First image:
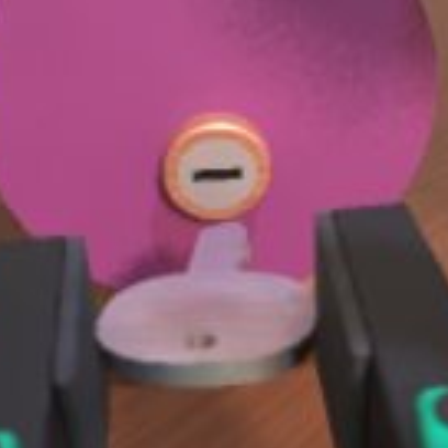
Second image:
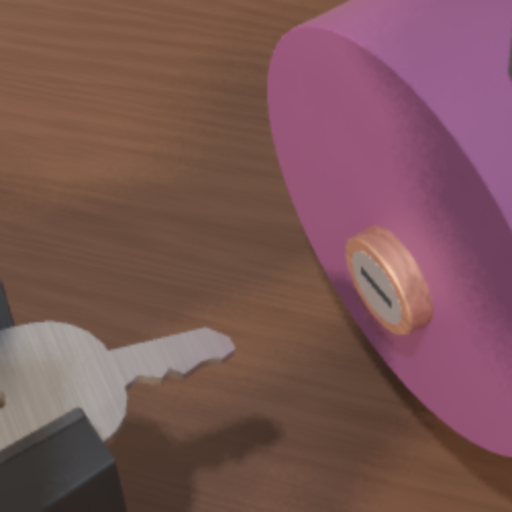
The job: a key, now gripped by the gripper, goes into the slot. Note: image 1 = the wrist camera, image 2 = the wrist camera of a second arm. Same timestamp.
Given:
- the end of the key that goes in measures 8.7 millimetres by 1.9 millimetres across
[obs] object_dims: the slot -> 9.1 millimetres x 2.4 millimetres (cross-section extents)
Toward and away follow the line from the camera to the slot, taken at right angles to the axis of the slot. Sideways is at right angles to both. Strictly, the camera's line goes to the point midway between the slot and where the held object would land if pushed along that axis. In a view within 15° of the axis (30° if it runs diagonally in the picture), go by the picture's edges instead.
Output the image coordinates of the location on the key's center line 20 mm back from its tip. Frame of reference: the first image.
[219, 279]
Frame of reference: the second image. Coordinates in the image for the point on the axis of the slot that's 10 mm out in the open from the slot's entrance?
[330, 313]
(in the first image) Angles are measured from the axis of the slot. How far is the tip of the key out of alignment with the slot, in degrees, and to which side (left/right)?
7.5 degrees, right
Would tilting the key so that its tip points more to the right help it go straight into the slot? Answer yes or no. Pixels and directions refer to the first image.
no
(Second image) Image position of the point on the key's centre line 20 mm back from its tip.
[121, 373]
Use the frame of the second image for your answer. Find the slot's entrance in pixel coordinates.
[376, 287]
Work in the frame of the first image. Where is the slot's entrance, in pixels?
[217, 174]
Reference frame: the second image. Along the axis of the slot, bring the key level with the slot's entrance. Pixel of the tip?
[379, 262]
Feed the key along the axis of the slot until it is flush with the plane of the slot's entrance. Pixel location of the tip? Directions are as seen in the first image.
[217, 134]
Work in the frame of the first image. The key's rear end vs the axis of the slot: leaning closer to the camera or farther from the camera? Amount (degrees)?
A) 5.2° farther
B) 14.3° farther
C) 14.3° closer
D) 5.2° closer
C
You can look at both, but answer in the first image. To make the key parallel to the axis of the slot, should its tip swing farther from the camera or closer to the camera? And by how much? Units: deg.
14.3° closer
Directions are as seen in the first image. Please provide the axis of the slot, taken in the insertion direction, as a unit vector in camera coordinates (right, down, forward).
[-0.07, -0.61, 0.79]
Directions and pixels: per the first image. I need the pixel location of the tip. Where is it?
[231, 228]
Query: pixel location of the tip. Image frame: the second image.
[231, 346]
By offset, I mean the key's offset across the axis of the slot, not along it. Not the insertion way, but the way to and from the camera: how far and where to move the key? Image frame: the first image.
8 mm farther from the camera
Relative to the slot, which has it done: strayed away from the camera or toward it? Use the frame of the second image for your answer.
toward
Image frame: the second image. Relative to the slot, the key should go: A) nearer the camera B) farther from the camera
B
